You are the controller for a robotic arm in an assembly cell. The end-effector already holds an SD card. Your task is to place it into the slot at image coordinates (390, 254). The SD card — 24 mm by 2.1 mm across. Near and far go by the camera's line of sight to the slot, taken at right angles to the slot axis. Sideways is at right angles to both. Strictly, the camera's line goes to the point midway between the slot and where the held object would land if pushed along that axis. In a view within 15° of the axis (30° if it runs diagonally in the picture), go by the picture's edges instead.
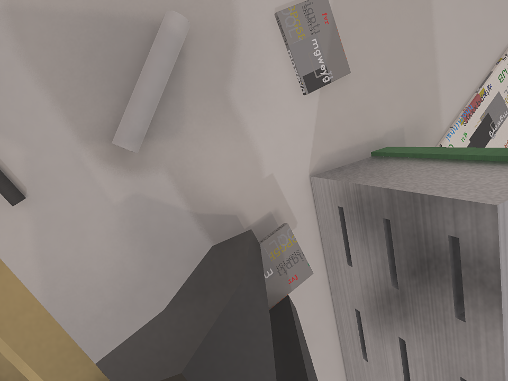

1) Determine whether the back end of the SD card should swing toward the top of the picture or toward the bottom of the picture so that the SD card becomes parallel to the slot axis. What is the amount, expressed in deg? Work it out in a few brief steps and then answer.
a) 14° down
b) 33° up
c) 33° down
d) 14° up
Leading end at (299, 248)
10 mm back along its center line: (279, 264)
If it were straight, that would be at (276, 257)
The difference has a component of 6.8 px toward the bottom of the picture
At about 2.77 px/mm, that's 6.8 / 2.77 = 2.5 mm
Its back end leans asin(2.5 / 10) = 14° that way, so its leading end points toward the top of the picture
So: d
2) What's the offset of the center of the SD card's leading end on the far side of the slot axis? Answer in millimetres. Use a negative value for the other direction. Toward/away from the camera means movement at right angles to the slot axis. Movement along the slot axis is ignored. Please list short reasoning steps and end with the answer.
Leading end at (299, 248), slot at (390, 254)
Gap along the axis ≈ 18.4 mm
Pushed straight in, it lands at (338, 232)
Its miss has a component of 36.3 px to the far side
Scale that way ≈ 1.59 px/mm
Offset = 36.3 / 1.59 = 22.8 mm
So: 22.8
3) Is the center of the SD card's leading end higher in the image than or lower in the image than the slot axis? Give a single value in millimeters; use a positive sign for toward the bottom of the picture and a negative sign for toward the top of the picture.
-14.2
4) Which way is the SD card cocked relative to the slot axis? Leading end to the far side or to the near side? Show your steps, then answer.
If it were straight, the SD card would be seen about 65° from end-on
It's seen about 72° from end-on
Its back end leans 72 - 65 = 7° to the far side, so its leading end points to the near side
So: near side
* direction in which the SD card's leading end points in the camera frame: [0.79, -0.54, 0.30]
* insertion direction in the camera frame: [0.89, -0.29, 0.36]
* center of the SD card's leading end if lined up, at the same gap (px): (346, 275)
